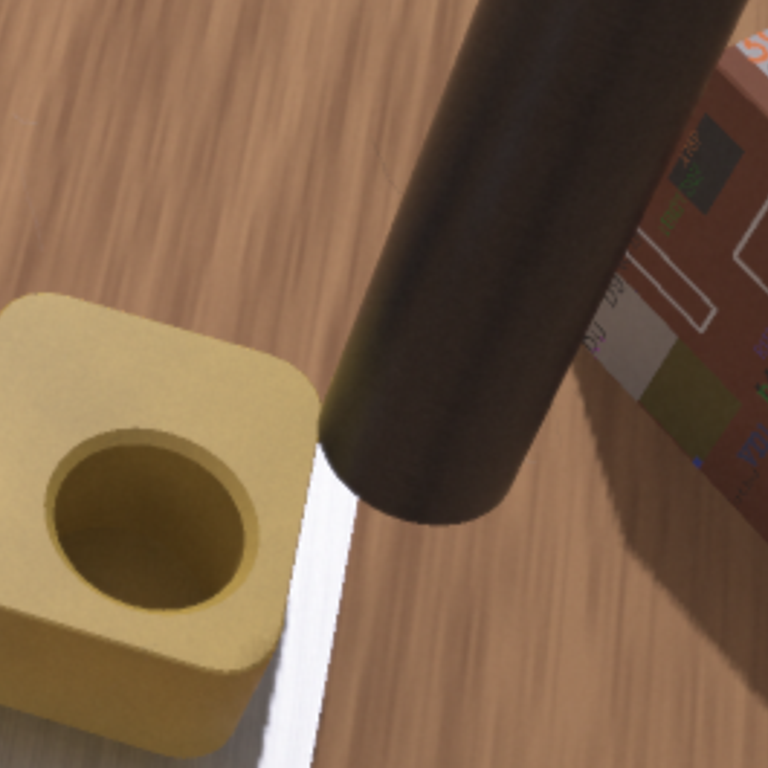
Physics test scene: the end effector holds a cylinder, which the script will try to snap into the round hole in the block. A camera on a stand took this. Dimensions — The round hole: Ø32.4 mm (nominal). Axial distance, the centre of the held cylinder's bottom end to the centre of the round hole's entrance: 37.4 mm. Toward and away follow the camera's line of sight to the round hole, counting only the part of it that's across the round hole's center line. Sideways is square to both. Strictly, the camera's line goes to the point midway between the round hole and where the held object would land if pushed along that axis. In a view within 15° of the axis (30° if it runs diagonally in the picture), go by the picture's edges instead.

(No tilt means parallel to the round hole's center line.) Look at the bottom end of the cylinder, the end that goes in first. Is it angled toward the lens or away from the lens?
toward
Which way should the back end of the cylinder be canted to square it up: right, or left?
It should be canted right.
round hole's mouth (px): (151, 519)
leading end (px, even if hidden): (413, 450)
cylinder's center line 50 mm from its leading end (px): (504, 241)
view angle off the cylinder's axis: 40 degrees
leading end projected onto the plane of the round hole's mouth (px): (349, 571)
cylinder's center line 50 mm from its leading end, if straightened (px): (514, 259)
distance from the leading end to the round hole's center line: 33.5 mm
